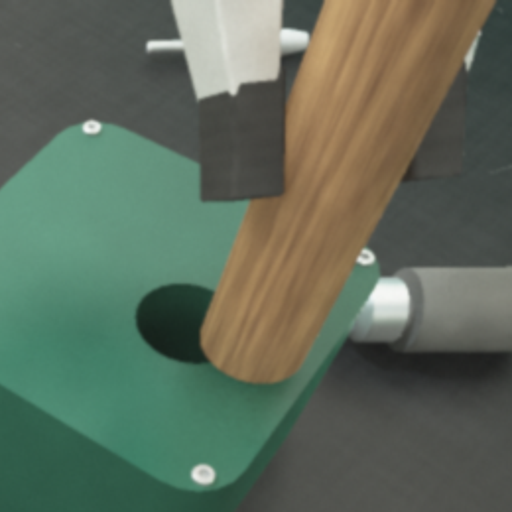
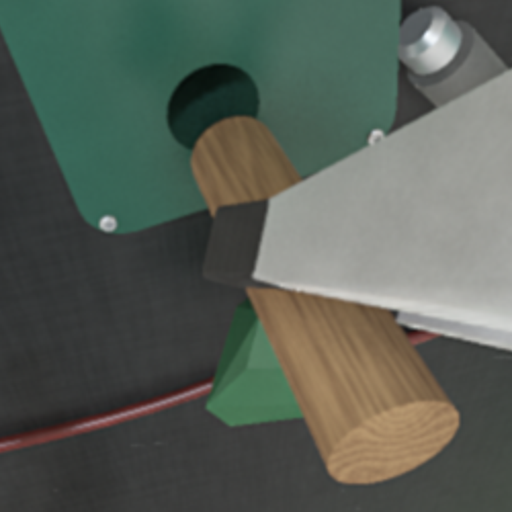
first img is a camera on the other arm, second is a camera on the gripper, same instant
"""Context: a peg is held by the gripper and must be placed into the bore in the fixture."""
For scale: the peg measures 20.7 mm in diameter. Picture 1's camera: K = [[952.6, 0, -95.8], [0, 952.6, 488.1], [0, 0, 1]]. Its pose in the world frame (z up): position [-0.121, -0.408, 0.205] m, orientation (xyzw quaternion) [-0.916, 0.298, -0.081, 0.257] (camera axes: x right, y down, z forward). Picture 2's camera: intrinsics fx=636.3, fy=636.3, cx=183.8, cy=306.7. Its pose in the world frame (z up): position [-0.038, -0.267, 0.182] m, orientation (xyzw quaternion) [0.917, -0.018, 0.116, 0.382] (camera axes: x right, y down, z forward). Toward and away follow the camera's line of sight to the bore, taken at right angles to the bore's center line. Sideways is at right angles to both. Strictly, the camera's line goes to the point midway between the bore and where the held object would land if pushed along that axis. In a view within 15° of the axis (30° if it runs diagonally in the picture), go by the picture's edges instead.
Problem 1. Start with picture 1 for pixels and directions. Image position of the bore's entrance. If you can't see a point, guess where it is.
(188, 322)
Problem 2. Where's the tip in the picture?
(252, 343)
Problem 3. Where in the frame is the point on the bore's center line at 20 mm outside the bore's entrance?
(215, 251)
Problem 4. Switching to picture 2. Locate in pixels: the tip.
(233, 156)
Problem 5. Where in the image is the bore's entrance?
(213, 110)
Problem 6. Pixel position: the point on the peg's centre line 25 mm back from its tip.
(267, 218)
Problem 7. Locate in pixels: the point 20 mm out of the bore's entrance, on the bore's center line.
(238, 158)
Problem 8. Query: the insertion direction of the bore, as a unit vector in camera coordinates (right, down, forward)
[-0.23, -0.70, 0.68]
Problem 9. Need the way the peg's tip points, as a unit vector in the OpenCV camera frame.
[-0.24, -0.68, 0.69]
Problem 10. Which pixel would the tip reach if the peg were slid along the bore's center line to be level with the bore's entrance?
(232, 154)
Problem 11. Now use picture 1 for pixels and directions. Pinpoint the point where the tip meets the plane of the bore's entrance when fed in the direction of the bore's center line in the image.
(251, 345)
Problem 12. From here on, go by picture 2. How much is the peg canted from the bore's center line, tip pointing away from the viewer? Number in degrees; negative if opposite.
1
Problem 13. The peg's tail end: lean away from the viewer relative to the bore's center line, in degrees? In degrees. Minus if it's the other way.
-1
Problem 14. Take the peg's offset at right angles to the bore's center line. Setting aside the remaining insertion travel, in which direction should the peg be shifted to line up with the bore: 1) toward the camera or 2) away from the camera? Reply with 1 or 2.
1
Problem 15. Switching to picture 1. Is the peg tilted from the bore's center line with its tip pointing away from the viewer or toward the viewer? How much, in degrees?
1 degree toward
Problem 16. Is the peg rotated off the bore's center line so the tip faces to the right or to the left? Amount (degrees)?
1 degree right
